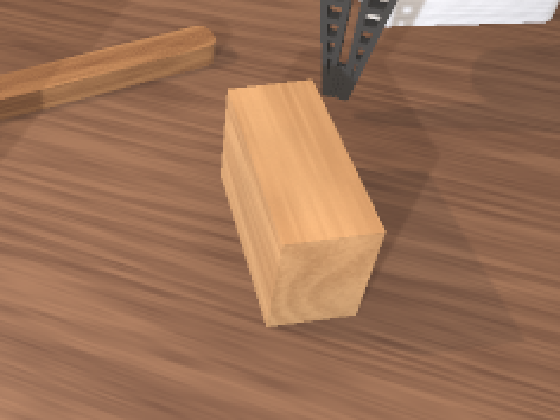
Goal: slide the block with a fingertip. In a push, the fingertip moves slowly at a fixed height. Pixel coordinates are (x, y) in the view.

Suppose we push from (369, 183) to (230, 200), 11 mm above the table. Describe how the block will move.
It slides, and turns counterclockwise by about 55° (seen from above).

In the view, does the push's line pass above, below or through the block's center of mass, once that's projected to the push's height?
Above it

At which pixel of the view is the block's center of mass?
(290, 199)

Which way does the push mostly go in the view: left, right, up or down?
left
